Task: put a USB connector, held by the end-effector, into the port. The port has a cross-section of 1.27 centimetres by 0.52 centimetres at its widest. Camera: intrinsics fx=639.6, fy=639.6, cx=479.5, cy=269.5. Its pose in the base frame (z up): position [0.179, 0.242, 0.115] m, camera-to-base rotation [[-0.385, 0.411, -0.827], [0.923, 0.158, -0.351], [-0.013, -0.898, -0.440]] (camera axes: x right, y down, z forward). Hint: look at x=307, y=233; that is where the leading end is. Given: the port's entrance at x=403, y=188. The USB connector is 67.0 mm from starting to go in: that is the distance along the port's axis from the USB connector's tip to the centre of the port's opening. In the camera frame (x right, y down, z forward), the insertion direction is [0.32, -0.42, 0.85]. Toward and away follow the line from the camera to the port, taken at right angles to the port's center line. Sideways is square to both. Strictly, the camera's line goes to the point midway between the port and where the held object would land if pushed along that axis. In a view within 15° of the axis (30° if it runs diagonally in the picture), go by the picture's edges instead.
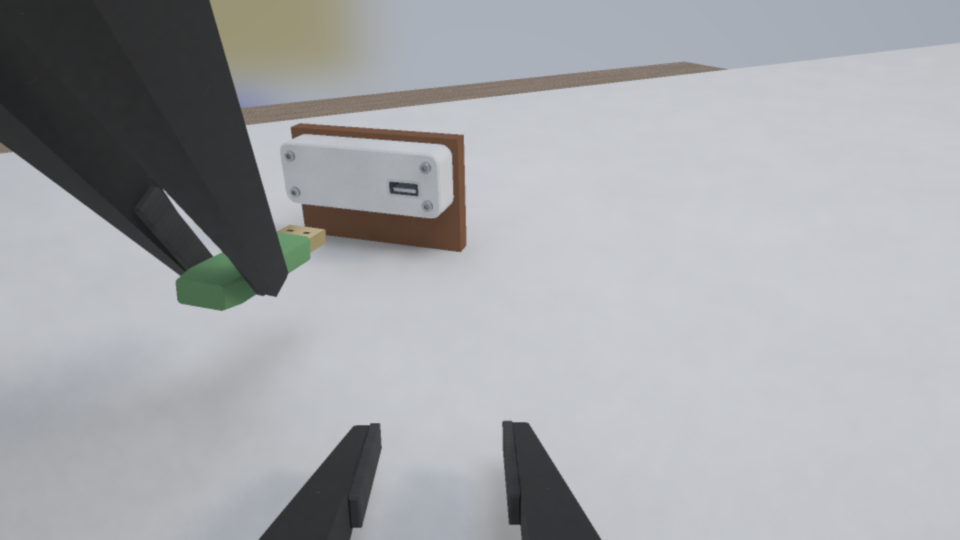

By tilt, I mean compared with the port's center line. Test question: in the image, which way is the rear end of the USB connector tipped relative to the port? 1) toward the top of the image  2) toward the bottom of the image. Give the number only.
1

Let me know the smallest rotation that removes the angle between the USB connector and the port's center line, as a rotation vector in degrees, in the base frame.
[-1, 7, -5]

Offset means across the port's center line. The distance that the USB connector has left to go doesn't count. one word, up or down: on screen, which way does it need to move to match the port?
down

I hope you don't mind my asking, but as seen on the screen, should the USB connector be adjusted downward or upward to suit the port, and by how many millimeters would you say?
Downward, 7 mm

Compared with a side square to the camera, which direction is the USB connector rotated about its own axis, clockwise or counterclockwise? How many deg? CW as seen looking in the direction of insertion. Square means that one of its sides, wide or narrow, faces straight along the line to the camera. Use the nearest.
clockwise, 34 deg

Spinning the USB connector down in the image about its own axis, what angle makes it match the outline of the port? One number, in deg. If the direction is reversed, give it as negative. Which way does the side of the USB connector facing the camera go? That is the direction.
-3

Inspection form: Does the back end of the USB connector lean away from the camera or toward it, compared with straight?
The back end leans 8° toward the camera.

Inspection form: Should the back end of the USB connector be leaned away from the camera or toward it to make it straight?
The back end should be leaned 8° away from the camera.

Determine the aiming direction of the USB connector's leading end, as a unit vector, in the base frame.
[-0.98, -0.17, -0.12]

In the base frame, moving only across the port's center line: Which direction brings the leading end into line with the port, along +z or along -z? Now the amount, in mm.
-z, 7 mm

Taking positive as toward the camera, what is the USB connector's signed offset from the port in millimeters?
+4 mm

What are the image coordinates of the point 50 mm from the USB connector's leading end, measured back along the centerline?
x=206, y=291

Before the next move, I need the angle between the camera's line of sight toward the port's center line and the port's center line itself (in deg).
31 deg

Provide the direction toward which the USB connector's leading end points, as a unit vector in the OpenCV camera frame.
[0.23, -0.32, 0.92]

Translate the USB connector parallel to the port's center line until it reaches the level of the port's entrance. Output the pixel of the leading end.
x=400, y=170

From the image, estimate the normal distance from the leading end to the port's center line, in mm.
8 mm
